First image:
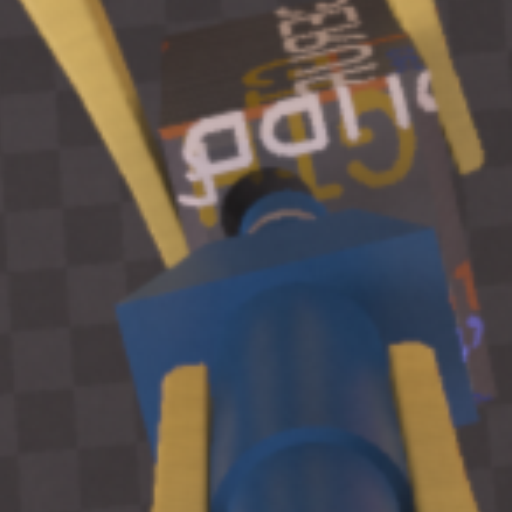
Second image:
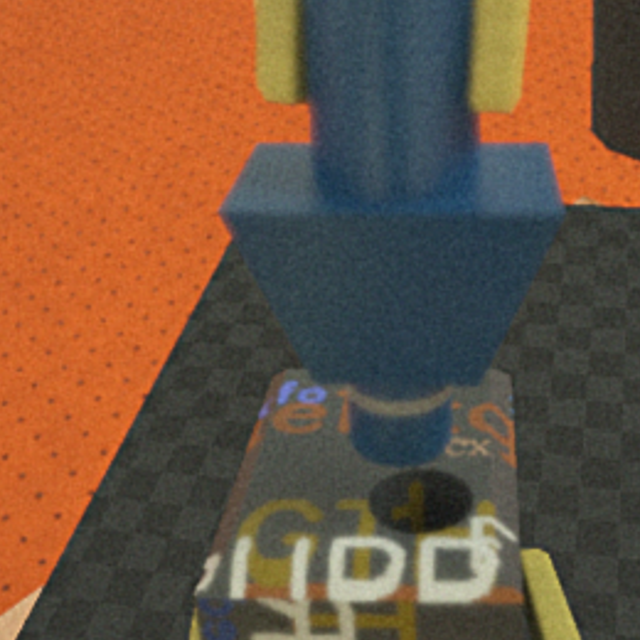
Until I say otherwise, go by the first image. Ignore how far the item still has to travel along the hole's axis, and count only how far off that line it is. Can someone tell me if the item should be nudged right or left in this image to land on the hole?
It should be nudged left.

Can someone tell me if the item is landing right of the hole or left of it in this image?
It's landing right of it.

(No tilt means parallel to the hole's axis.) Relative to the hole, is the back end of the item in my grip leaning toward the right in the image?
No

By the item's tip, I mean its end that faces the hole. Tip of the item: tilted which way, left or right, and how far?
2° to the right

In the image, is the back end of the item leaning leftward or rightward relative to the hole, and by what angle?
Leftward, 2°
